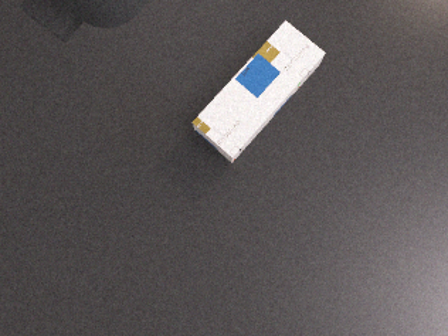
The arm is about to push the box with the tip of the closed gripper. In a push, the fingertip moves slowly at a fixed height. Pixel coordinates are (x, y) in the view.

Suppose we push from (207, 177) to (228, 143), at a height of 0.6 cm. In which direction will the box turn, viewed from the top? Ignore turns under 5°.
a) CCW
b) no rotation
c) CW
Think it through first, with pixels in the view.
In the view, it goes mostly up.
The center of mass is at (258, 92).
The push's line passes through the center of mass.
Pushing up, through the center of mass, slides it with almost no turn.
Answer: b
